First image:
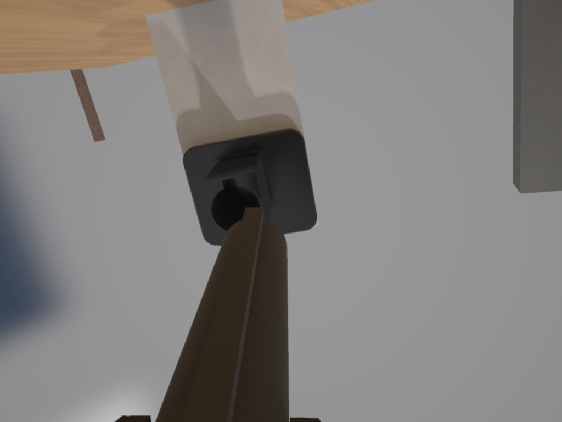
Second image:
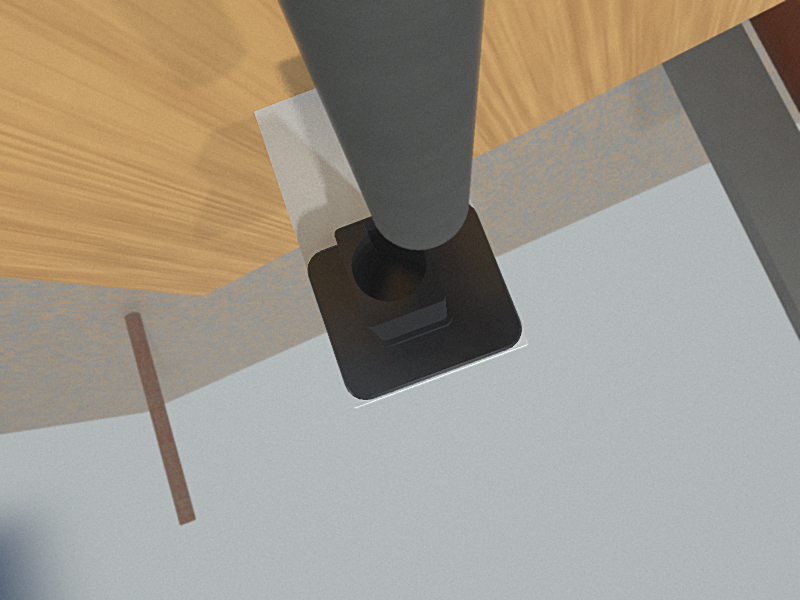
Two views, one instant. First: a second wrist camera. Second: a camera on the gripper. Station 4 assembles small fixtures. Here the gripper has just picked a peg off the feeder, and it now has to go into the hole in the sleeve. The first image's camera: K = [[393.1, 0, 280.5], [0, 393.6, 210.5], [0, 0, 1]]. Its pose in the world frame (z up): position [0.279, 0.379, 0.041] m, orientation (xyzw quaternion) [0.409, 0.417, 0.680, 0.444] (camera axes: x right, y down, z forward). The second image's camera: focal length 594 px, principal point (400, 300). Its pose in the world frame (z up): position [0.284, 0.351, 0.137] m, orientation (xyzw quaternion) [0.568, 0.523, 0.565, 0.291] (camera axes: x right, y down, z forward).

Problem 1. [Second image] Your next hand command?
Roll the peg 11° anticlockwise, as seen from its back end. Shift the peg 11.5 mm to the left and 3.5 mm toward the bottom of the picture. Then guide it straight in.
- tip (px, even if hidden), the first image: (255, 246)
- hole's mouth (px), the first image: (235, 210)
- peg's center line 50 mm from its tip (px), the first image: (239, 338)
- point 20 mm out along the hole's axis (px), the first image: (229, 226)
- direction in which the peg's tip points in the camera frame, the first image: [0.01, -0.33, 0.95]
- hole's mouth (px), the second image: (388, 264)
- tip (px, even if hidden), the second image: (419, 203)
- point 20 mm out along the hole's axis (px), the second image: (380, 246)
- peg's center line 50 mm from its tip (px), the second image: (399, 84)
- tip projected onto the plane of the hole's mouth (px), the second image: (427, 252)
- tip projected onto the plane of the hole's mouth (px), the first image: (262, 206)
